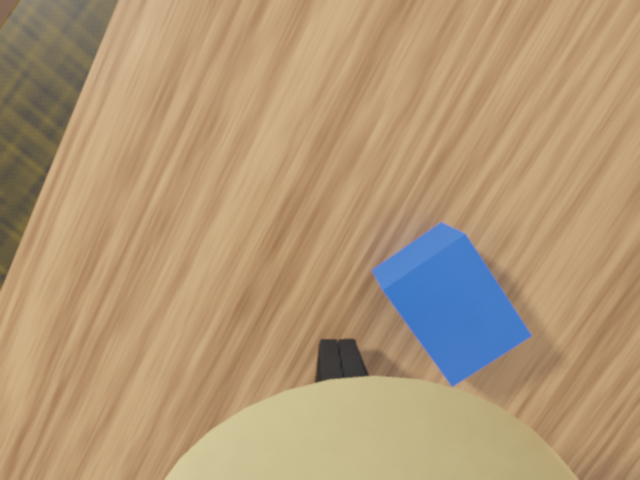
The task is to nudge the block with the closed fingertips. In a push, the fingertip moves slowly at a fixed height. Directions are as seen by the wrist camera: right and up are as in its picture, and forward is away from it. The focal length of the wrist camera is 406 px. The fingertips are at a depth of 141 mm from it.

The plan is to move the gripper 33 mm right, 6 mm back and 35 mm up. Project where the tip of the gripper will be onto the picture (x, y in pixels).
[438, 268]

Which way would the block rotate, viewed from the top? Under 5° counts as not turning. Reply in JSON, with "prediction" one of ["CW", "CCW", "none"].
{"prediction": "CW"}

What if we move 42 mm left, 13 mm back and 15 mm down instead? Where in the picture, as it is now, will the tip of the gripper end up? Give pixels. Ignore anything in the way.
[206, 427]

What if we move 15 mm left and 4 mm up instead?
[294, 357]
